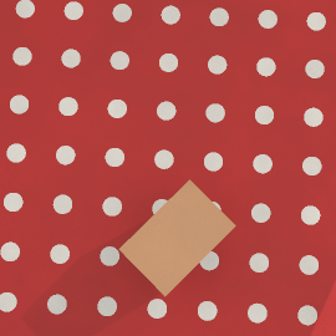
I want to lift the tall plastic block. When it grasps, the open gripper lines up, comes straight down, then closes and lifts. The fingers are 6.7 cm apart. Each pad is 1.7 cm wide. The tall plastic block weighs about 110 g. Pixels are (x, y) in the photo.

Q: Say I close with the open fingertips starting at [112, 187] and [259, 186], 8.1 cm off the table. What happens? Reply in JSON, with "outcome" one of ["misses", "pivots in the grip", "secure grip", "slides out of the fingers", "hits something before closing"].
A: {"outcome": "slides out of the fingers"}
